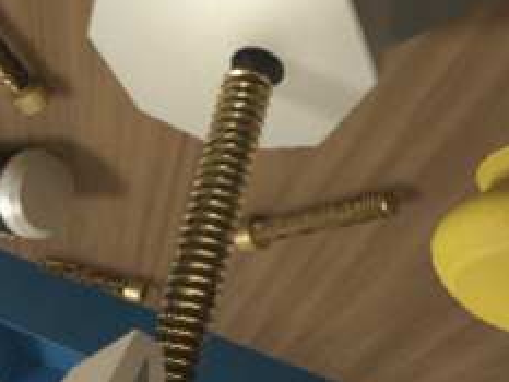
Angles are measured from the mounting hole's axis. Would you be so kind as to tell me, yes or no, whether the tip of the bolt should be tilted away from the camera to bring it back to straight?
Yes
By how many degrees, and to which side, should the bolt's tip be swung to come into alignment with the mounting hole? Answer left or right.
6 degrees, right
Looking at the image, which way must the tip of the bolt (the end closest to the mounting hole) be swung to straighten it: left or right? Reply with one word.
right
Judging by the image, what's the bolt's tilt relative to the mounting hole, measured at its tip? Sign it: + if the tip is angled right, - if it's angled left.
-6°
